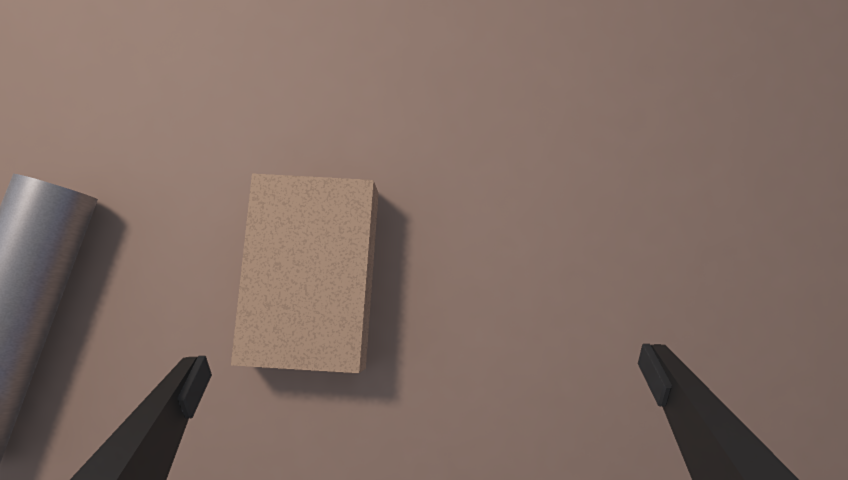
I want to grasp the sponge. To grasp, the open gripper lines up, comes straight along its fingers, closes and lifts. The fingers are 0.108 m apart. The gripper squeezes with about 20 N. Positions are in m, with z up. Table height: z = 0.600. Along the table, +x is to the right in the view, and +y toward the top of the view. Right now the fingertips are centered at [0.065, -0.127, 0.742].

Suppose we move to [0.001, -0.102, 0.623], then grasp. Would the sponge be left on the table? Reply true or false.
false

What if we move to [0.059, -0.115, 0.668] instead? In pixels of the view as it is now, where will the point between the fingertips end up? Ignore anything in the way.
[412, 316]

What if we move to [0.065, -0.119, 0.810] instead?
[416, 328]

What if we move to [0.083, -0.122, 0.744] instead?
[496, 338]

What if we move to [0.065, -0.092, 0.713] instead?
[424, 238]

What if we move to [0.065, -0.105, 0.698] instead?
[425, 285]

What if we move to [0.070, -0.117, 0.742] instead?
[442, 319]
